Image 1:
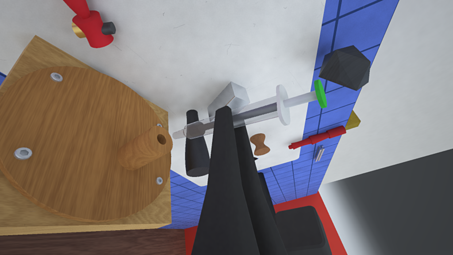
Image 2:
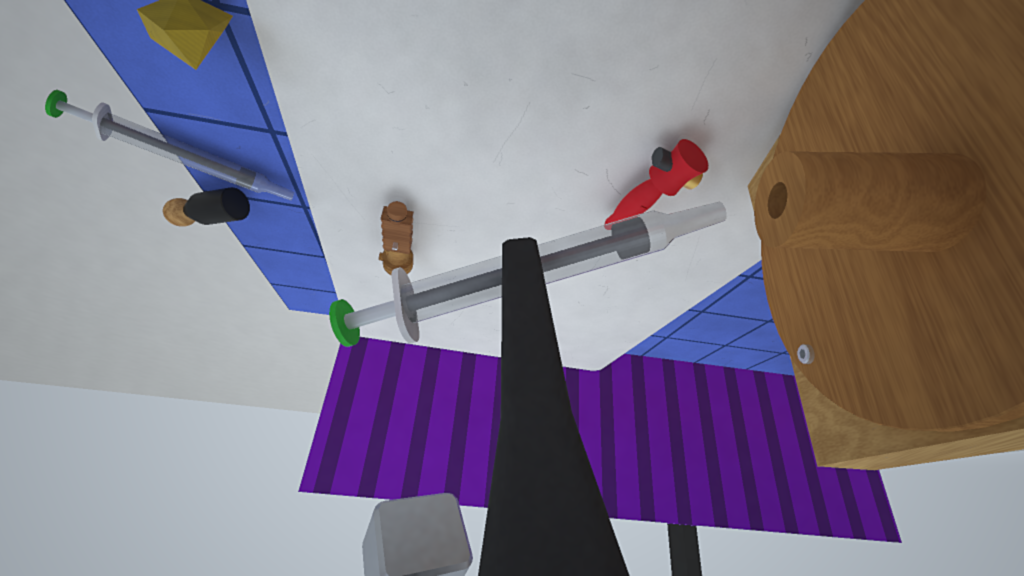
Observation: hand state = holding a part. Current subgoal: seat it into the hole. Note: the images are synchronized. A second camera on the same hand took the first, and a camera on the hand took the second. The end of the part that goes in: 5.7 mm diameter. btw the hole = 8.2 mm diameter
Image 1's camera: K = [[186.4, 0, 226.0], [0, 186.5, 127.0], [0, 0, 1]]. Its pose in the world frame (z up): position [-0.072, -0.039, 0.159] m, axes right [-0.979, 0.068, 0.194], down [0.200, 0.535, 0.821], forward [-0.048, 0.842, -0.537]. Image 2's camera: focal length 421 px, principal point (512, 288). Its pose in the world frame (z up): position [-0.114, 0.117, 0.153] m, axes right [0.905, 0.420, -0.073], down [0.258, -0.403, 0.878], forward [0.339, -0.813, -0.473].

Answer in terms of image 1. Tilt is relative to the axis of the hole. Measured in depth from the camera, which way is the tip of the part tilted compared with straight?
Away from the camera
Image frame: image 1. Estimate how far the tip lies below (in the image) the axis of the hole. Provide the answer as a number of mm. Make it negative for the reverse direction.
2
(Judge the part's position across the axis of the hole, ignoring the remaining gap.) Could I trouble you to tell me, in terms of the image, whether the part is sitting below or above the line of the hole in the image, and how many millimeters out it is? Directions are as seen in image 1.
Below, 2 mm
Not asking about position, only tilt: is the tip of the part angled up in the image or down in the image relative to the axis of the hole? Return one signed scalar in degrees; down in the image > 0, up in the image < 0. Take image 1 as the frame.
-8
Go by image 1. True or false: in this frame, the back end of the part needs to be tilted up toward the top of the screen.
True
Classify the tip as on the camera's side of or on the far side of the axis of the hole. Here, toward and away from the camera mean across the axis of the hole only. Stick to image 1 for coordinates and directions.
camera's side
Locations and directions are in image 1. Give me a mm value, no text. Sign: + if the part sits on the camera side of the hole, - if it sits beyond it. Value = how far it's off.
2
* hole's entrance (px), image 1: (161, 139)
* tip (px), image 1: (175, 135)
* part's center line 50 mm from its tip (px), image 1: (235, 118)
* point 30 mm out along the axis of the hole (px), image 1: (194, 120)
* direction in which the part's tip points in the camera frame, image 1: [-0.78, 0.21, 0.59]
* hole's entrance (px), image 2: (777, 200)
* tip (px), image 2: (721, 211)
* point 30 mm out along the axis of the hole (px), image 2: (642, 197)
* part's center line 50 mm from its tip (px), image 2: (509, 274)
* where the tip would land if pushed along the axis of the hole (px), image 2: (780, 212)
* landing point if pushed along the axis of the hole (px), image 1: (161, 143)
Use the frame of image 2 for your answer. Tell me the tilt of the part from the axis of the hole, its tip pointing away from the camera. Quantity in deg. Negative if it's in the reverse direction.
6
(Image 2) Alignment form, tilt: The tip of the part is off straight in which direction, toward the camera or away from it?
The tip is off straight by 6° away from the camera.
